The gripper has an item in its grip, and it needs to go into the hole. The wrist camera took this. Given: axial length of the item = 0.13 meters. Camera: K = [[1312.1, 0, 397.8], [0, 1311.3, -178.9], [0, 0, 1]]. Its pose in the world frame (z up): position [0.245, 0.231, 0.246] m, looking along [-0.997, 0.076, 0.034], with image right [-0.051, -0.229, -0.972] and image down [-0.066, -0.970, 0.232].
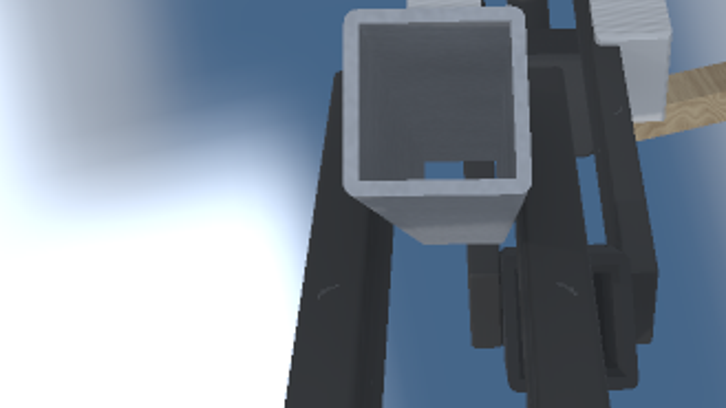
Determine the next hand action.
Tilt the item's rear end 5 degrees toward the bottom of the picture, pivoting on its tip. Shift the item 18.2 mm right and 20.1 mm toward the bottom of the picture. Then guide it straight in.

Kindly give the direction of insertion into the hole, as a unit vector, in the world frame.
[-0.98, -0.19, 0.04]

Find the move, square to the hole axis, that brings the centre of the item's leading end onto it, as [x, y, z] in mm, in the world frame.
[3.9, -23.3, -13.4]

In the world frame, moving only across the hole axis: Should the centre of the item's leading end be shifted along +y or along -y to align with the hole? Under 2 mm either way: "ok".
-y

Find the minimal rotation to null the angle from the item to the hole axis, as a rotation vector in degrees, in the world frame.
[0, -1, -5]

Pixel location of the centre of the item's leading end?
(461, 198)

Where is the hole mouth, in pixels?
(569, 321)

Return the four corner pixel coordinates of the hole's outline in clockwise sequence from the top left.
(522, 275), (611, 272), (618, 368), (527, 371)

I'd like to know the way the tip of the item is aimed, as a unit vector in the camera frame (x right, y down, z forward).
[0.06, 0.33, 0.94]

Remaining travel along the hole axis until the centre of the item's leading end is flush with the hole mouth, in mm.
Hard to tell when looking along the axis: roughly 0 to 19 mm. A look from the side would help.

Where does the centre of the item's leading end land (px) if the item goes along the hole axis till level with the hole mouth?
(461, 198)
